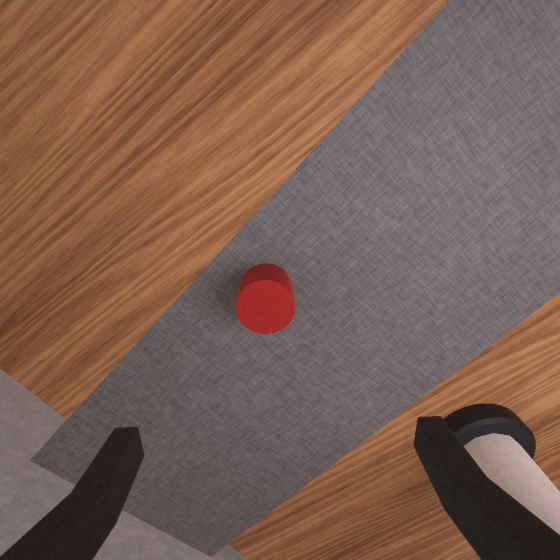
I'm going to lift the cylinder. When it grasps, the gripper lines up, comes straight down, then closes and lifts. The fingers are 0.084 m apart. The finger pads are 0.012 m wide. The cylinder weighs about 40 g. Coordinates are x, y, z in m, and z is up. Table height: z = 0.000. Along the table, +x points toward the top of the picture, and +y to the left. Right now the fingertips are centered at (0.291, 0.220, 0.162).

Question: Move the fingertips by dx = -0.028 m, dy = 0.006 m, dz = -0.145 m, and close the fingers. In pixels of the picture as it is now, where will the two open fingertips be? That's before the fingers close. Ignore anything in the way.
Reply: (208, 312) and (323, 308)

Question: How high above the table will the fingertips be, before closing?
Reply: 0.018 m

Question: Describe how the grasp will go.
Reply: It's held firmly, and lifts cleanly.
